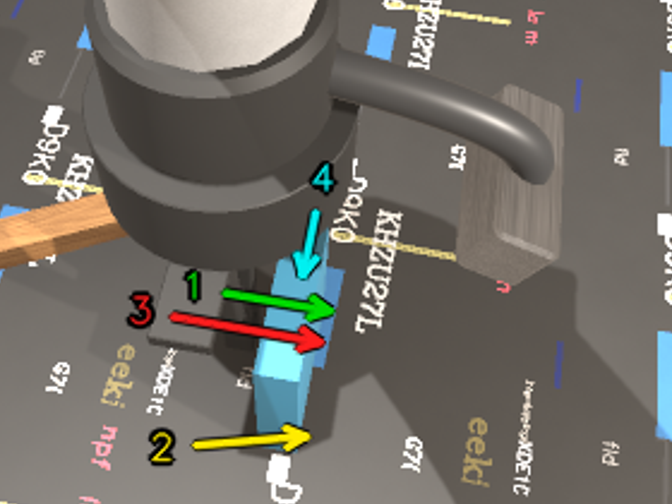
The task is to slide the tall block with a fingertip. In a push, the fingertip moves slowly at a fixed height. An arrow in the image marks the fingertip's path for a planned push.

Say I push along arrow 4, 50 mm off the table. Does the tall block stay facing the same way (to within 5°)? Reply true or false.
true
